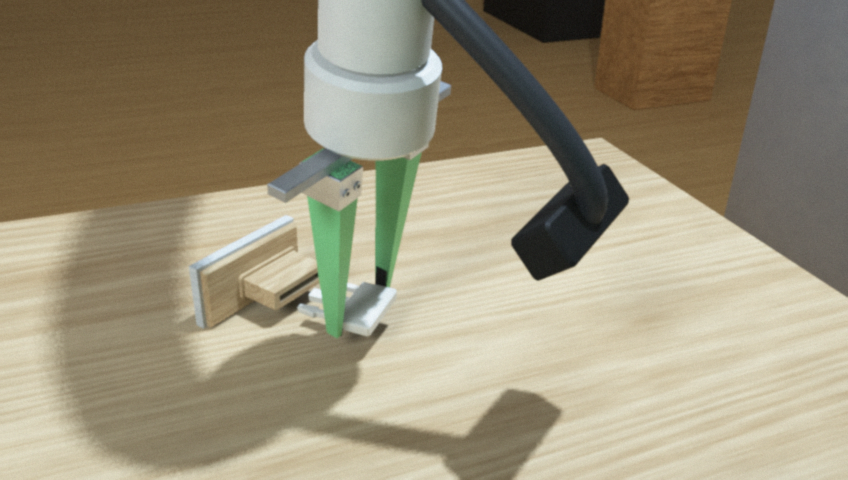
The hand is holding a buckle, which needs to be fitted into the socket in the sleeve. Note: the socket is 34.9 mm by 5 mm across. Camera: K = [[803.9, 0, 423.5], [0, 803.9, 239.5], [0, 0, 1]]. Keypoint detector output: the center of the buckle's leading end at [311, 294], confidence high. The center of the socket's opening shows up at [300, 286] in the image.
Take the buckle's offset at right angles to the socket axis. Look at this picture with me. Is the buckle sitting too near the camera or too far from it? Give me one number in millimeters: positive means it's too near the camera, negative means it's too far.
+4.3 mm
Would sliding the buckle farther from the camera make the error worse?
No
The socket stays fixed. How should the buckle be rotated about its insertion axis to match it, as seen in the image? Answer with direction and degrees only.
clockwise 5 degrees
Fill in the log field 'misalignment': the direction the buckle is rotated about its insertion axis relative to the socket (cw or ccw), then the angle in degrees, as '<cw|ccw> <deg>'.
ccw 5
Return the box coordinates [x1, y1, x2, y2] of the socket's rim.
[279, 270, 320, 303]
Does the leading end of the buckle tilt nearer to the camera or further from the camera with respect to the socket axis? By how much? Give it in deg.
nearer, 9°
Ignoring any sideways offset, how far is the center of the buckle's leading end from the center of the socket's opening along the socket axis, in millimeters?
12.4 mm
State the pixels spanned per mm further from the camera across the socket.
1.0
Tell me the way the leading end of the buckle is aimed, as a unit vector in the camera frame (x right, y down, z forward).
[-0.92, -0.20, 0.34]
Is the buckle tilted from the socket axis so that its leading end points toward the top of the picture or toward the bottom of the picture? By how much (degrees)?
down, 9°
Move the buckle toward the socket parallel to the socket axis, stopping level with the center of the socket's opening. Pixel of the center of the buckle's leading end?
[295, 287]
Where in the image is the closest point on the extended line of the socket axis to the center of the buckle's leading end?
[316, 293]
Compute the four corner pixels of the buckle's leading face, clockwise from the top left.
[323, 276], [324, 282], [298, 312], [297, 306]
